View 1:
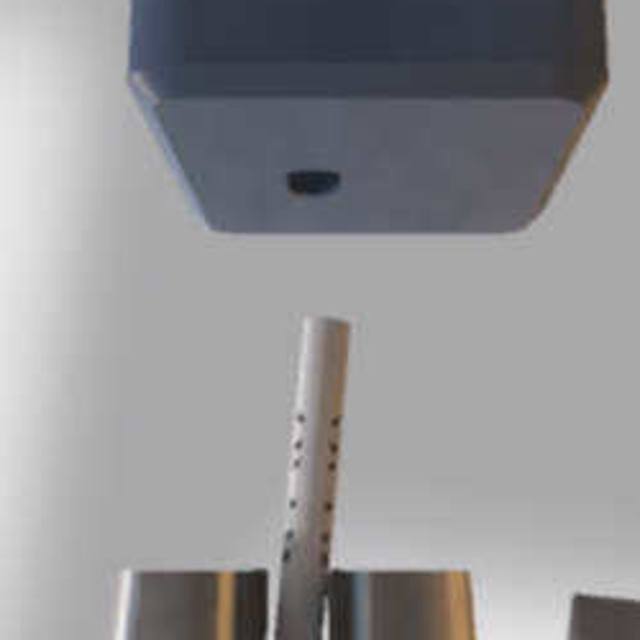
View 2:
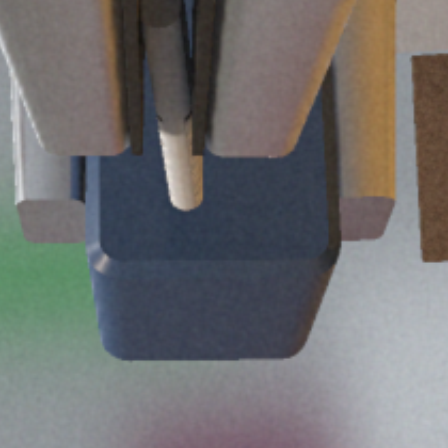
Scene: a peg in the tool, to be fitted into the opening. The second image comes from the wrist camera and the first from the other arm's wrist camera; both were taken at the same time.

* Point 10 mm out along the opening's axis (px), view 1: (312, 349)
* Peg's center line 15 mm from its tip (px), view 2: (174, 88)

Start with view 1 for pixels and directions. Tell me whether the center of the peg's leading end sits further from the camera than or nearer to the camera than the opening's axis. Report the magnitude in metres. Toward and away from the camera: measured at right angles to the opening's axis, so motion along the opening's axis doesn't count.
0.011 m further

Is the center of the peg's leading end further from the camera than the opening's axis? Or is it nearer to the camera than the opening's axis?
Further
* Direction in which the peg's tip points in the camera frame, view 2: [0.07, 0.46, 0.88]
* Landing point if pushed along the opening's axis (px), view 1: (328, 218)
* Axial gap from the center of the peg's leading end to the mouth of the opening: 0.007 m
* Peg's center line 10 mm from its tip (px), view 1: (313, 486)
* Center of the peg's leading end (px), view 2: (186, 175)

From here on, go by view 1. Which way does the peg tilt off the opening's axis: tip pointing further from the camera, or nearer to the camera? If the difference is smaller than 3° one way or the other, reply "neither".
Further
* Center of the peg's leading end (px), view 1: (327, 330)

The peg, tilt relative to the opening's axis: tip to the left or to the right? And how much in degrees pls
5° right

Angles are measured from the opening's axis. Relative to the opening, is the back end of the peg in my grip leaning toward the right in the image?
No
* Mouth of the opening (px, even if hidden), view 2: (177, 97)
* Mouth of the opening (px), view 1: (314, 183)
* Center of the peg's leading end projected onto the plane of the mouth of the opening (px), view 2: (185, 203)

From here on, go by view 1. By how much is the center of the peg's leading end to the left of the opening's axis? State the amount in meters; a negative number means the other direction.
-0.001

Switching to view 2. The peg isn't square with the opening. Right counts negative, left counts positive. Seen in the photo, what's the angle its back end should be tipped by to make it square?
-5°

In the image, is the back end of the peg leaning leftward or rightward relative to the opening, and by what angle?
Leftward, 5°
